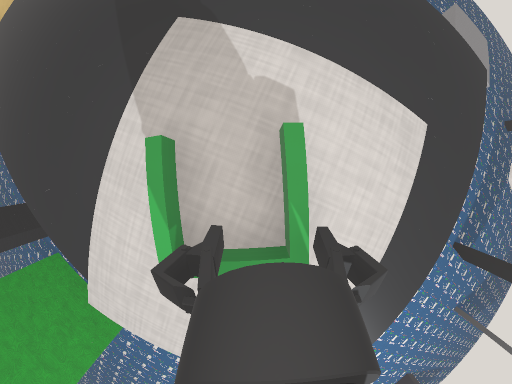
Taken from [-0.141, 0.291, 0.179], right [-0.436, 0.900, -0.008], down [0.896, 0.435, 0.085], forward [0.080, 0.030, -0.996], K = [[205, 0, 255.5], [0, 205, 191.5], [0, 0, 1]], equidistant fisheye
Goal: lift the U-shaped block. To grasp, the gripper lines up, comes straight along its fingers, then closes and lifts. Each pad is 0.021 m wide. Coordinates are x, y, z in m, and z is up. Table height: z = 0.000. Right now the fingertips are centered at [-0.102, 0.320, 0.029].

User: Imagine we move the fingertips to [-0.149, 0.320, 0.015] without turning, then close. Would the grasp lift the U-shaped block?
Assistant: Yes.

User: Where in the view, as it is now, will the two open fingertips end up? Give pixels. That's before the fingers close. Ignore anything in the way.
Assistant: [250, 180] and [335, 182]
